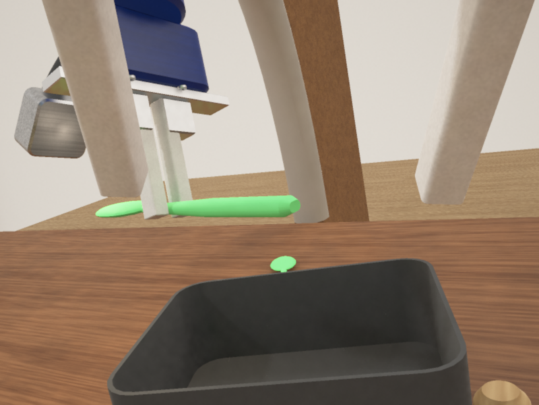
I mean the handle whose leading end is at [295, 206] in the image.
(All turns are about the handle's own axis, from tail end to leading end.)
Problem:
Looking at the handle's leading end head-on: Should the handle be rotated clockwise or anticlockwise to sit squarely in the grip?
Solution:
Clockwise
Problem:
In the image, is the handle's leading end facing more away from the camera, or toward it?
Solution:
Toward
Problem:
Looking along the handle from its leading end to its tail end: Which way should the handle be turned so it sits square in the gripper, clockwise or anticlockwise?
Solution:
Clockwise
